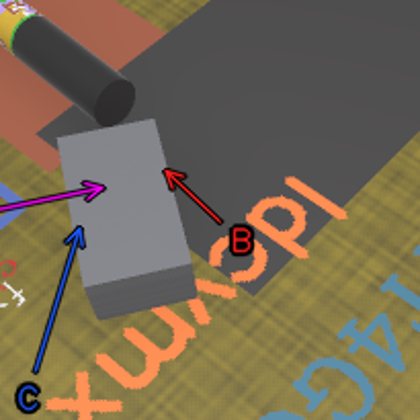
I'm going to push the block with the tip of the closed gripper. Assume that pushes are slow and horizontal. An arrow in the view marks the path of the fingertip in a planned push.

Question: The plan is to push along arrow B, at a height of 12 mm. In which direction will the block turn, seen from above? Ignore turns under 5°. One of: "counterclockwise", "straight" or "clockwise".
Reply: counterclockwise
